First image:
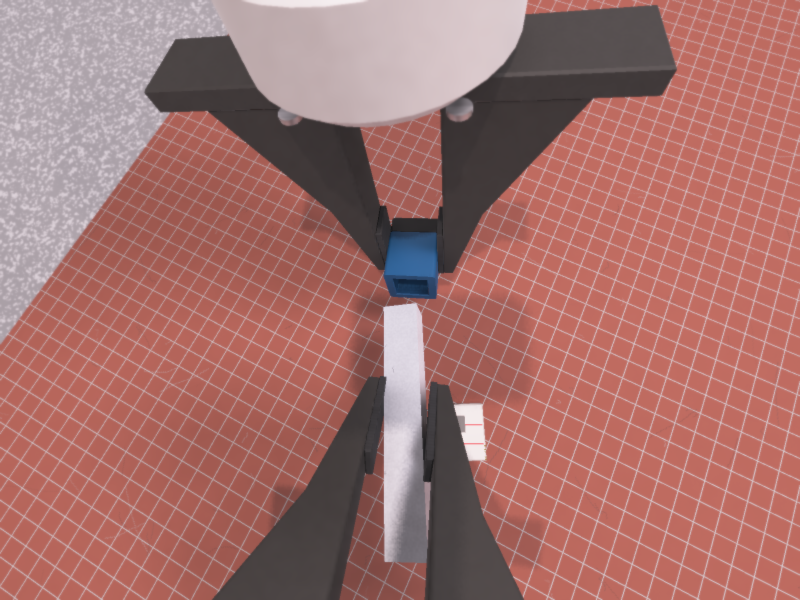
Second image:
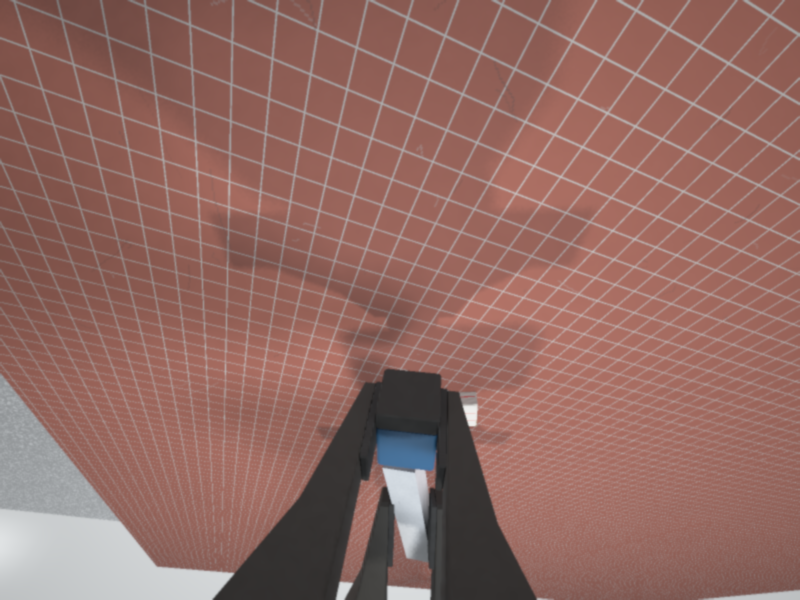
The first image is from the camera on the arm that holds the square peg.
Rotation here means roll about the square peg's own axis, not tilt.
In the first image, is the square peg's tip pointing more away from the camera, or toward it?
Away

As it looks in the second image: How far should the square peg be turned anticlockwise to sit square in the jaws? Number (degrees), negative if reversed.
11

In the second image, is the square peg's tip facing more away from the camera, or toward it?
Toward
